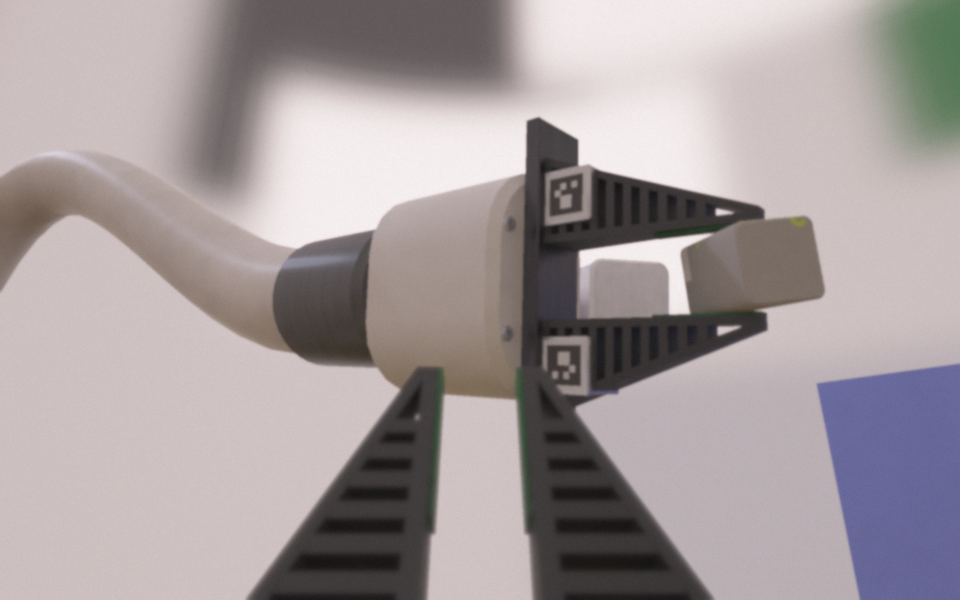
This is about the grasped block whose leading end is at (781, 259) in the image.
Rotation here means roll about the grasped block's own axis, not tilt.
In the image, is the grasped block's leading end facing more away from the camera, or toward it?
Toward

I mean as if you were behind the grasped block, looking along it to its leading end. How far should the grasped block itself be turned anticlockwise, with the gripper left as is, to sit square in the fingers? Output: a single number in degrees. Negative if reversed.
+9

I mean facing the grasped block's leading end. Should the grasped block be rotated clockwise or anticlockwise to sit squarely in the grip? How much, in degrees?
9 degrees clockwise
